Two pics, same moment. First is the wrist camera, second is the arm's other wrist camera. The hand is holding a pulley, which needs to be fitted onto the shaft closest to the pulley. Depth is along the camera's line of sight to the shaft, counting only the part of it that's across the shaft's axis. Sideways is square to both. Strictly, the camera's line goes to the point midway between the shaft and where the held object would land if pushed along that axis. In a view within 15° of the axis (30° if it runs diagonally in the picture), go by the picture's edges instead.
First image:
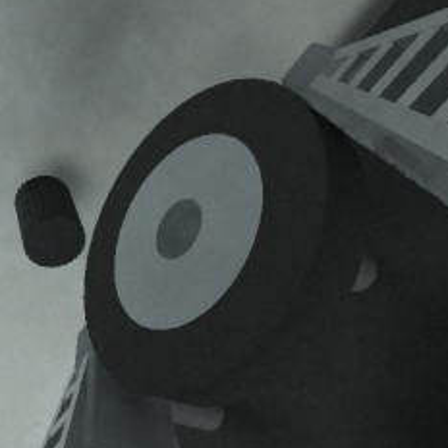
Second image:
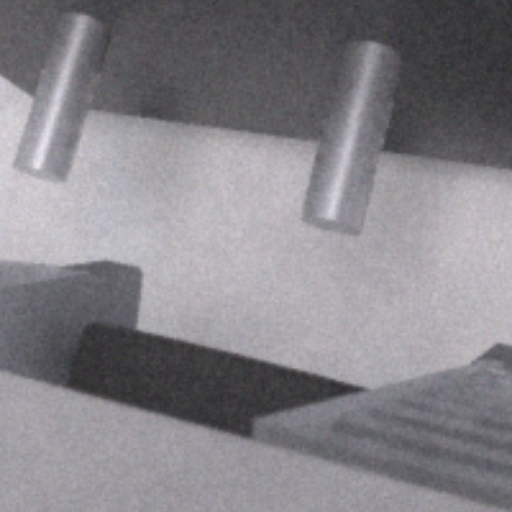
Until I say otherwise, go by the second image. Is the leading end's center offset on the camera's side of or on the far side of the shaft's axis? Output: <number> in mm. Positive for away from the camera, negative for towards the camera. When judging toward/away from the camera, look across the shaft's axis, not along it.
-16

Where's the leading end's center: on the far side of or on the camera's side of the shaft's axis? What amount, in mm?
16 mm to the camera's side
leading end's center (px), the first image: [220, 248]
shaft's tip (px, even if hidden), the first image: [280, 230]
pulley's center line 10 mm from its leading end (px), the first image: [178, 229]
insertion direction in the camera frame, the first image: [0.81, 0.34, 0.48]
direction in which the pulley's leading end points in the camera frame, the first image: [0.81, 0.34, 0.48]
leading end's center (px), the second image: [278, 373]
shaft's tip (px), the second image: [330, 225]
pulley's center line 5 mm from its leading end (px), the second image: [269, 408]
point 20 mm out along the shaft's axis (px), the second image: [299, 349]
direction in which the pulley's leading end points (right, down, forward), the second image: [0.25, -0.95, 0.17]
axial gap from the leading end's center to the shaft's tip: 25 mm
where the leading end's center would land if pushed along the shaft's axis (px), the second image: [322, 201]
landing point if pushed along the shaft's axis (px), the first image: [307, 290]
